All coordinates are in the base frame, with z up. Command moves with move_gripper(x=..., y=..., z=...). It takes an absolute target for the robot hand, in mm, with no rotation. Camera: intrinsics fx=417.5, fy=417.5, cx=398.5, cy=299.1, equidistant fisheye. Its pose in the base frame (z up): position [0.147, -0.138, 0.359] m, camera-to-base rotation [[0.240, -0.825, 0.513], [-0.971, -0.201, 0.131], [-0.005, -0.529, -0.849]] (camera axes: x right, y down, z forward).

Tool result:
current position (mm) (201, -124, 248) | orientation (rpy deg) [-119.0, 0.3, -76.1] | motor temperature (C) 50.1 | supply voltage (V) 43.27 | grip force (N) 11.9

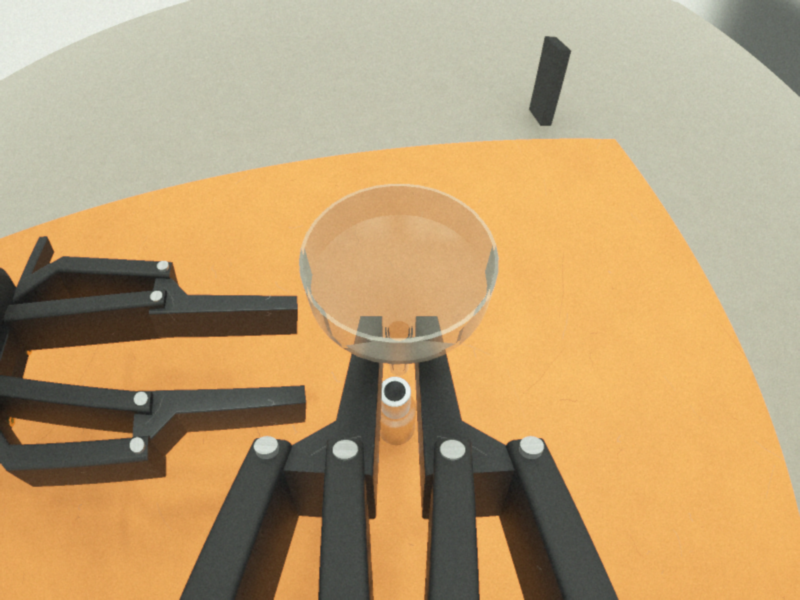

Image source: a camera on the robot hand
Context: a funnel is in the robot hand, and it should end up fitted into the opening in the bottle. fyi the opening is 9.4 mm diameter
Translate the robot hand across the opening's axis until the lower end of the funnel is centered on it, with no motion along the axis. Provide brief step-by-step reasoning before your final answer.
Now at (201, -124, 248)
Move by (4, 3, 0)
x: 201 + 4 = 205
y: -124 + 3 = -121
z: 248 + 0 = 248
Answer: move_gripper(x=205, y=-121, z=248)
